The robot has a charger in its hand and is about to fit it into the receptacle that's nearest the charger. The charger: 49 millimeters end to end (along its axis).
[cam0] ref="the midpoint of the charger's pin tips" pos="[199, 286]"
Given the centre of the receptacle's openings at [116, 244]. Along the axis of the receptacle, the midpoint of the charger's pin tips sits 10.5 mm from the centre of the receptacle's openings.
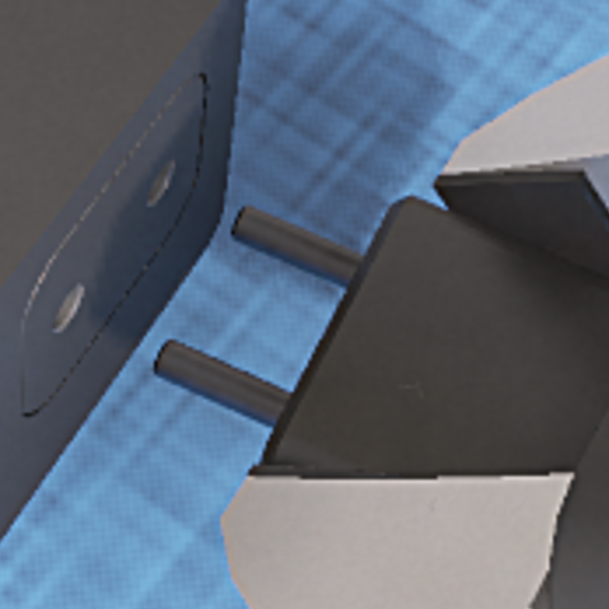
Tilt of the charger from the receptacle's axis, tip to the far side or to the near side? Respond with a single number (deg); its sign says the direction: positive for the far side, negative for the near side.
-2

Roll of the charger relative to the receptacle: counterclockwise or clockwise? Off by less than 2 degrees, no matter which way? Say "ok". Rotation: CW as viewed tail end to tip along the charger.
ok

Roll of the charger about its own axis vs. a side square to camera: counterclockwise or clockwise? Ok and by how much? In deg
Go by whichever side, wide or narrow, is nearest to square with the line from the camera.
Clockwise, 30 degrees

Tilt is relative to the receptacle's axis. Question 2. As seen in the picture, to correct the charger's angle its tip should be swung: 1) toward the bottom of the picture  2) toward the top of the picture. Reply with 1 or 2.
2

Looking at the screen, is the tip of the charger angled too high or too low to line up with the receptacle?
Too low
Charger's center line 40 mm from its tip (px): [542, 438]
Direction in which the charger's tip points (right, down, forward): [-0.91, -0.37, 0.20]
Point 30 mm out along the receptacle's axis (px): [356, 373]
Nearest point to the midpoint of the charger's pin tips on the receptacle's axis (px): [198, 288]
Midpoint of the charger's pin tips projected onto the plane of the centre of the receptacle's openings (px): [117, 242]
